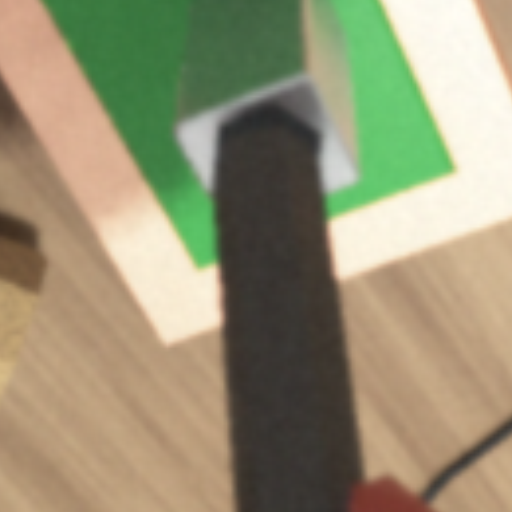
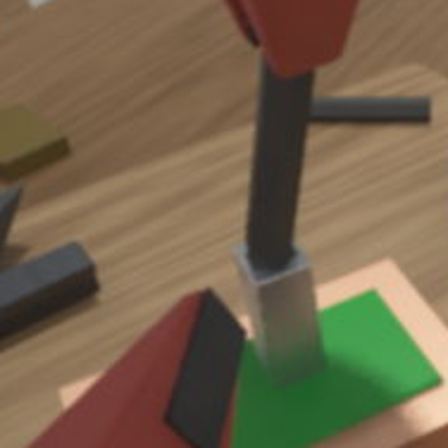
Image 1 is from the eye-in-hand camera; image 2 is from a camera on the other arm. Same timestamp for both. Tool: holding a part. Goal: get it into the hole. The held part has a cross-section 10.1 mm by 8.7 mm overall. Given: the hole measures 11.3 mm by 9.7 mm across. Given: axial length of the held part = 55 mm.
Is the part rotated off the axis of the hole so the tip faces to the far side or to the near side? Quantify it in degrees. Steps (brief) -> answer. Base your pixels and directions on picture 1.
Tip at (265, 167)
30 mm back along its center line: (293, 429)
If it were straight, that would be at (262, 366)
The difference has a component of 69.7 px to the far side
At about 10.62 px/mm, that's 69.7 / 10.62 = 6.6 mm
Its rear end leans asin(6.6 / 30) = 13° that way, so its tip points to the near side
Answer: near side, 13°
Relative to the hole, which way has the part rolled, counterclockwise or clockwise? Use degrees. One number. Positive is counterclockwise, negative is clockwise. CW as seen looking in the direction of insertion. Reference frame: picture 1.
-12
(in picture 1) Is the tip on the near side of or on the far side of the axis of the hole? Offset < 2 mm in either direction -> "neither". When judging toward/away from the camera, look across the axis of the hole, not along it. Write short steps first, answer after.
Picture 1: tip at (265, 167), hole at (267, 156)
Picture 2: tip at (268, 244), hole at (271, 254)
Let g be the gap along the axis, d the offset away from picture 1's camera, and s the offset to the right in picture 1
s ≈ -0.2 mm
In picture 1 it looks 1.0 mm out along the axis: 0.48 g + 0.88 d = 1.0
In picture 2 it looks 2.0 mm out along the axis: 0.76 g - 0.12 d + 0.64 s = 2.0
Solving: g = 2.7 mm, d = -0.4 mm
Answer: neither
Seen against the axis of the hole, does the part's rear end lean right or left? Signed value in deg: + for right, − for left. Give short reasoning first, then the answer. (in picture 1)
Tip at (265, 167)
30 mm back along its center line: (293, 429)
If it were straight, that would be at (262, 366)
The difference has a component of 32.4 px right
At about 13.4 px/mm, that's 32.4 / 13.4 = 2.4 mm
Its rear end leans asin(2.4 / 30) = 5° that way, so its tip points left
Answer: 5
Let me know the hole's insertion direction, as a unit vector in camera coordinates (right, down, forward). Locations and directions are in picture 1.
[-0.02, -0.65, 0.76]
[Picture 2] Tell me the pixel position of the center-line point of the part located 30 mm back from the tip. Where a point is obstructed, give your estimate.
(283, 111)
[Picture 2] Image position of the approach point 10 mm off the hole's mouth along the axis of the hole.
(264, 215)
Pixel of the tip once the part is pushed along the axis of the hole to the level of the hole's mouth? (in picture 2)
(270, 254)
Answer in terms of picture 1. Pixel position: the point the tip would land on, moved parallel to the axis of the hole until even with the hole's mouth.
(265, 153)
